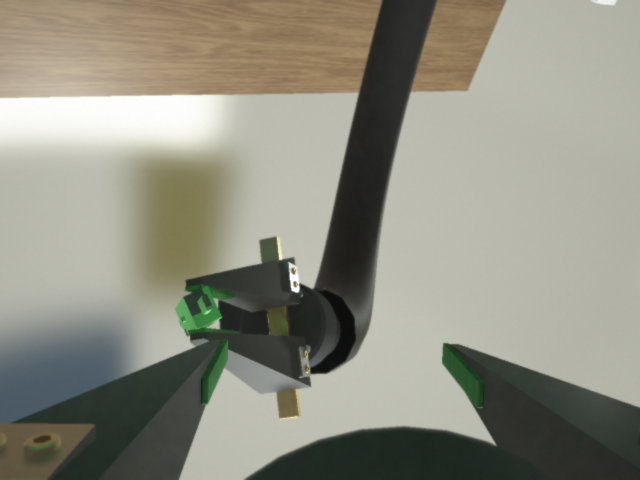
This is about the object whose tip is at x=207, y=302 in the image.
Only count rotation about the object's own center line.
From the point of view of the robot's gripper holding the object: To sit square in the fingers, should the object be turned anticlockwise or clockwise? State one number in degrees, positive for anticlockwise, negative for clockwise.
20
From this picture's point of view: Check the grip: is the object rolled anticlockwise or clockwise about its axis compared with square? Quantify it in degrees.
anticlockwise, 20 degrees
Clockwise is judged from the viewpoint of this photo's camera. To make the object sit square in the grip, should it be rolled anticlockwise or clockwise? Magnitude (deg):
clockwise, 20 degrees
